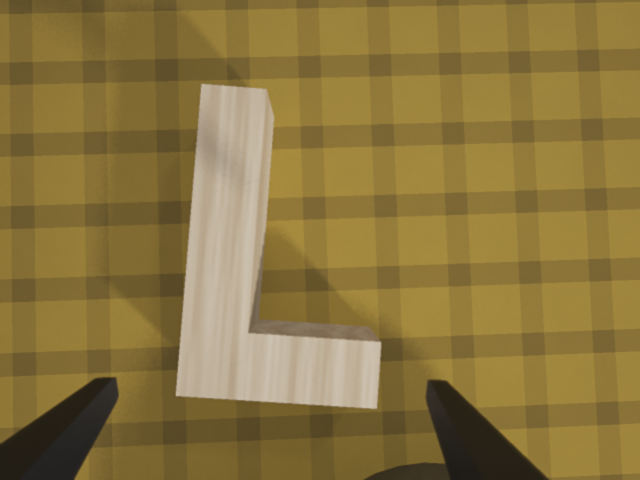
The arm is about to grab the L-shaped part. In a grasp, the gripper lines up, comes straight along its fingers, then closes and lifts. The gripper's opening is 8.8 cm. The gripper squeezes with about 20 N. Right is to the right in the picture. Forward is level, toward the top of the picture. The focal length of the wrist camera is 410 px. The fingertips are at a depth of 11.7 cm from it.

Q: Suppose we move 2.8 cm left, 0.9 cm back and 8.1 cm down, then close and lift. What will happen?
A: A finger hits the L-shaped part on the way in.
